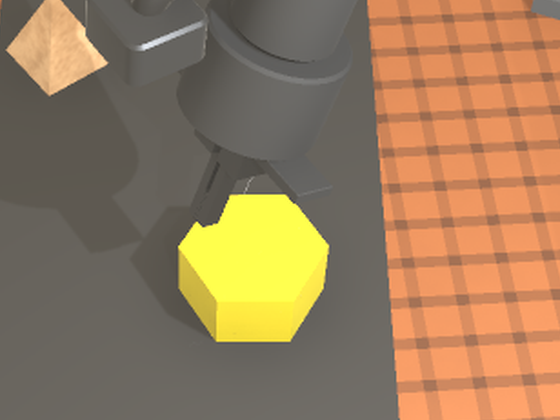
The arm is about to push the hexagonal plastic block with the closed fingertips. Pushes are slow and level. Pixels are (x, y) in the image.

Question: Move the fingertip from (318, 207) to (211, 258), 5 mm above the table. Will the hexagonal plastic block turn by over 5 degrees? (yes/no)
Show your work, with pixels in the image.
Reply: In the image, it goes mostly left.
The center of mass is at (252, 268). Projected to the push's height, it's at (251, 283).
The push's line passes above the center of mass.
Pushing left, above the center of mass, turns it counterclockwise.
Answer: yes
